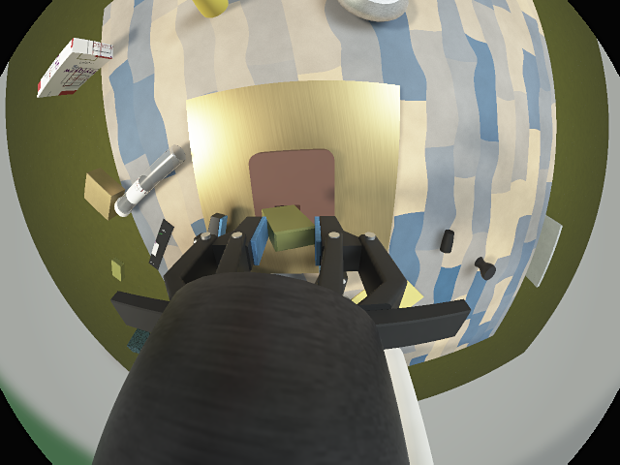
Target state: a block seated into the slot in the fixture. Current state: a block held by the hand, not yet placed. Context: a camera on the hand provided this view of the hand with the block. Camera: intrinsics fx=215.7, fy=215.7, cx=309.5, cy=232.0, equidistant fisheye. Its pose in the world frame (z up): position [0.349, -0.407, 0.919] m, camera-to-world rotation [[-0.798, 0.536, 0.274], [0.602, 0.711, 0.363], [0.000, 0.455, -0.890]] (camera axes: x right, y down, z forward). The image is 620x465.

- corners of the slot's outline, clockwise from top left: (274, 205), (300, 204), (300, 217), (276, 218)

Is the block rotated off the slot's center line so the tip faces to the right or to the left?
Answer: left

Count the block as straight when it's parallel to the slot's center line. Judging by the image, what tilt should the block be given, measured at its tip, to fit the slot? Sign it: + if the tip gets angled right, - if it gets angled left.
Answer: 20°

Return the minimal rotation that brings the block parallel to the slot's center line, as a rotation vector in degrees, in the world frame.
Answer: [12, 18, 0]
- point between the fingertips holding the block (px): (290, 227)

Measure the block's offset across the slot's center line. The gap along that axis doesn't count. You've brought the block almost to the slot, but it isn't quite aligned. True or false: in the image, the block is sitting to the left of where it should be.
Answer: True

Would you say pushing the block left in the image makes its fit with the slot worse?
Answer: Yes

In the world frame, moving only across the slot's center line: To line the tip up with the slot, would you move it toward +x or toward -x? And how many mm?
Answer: +x, 9.6 mm
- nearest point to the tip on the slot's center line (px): (281, 238)
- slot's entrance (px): (287, 211)
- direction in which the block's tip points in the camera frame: [-0.36, -0.40, 0.84]
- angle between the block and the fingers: 21 deg

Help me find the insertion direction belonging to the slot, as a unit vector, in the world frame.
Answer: [0.00, 0.00, -1.00]

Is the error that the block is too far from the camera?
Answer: No
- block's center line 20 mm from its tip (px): (286, 226)

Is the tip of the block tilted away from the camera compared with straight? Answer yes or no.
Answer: yes

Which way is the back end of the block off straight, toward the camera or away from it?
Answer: Toward the camera, by 8°.
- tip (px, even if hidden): (278, 214)
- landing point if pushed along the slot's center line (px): (285, 192)
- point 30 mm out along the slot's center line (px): (284, 226)
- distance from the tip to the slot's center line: 17.1 mm
